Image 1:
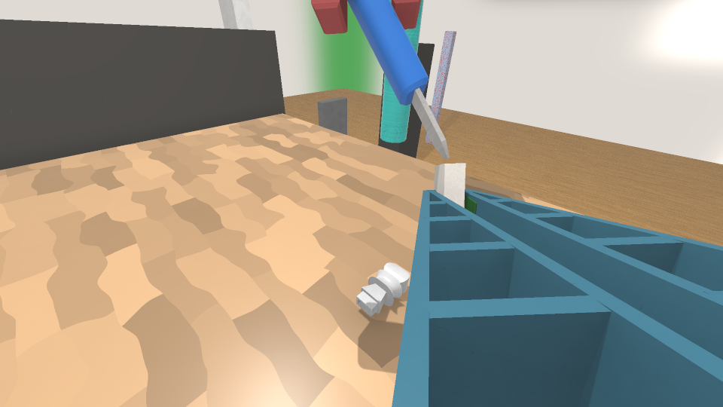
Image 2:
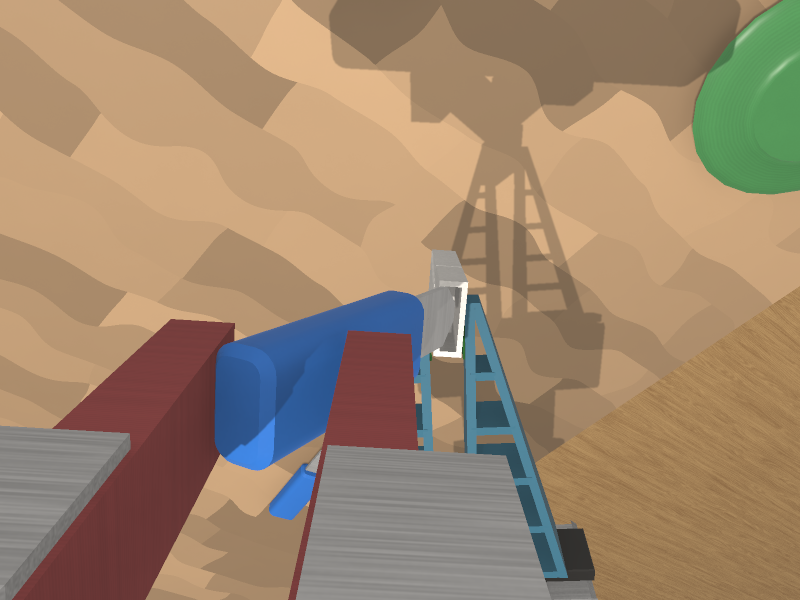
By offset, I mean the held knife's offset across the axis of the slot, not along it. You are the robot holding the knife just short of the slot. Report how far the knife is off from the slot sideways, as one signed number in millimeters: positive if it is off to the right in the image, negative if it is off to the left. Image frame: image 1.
-0.7 mm
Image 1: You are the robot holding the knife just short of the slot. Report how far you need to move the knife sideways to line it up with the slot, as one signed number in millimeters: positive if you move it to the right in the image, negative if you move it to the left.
+0.7 mm
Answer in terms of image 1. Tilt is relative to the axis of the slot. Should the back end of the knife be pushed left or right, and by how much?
Right, 27°
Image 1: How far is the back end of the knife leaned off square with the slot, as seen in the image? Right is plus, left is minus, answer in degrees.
-27°
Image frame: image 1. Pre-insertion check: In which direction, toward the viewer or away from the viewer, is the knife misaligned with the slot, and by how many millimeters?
Away from the viewer, 3.5 mm
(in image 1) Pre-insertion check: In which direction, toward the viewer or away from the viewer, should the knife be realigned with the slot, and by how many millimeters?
Toward the viewer, 3.5 mm
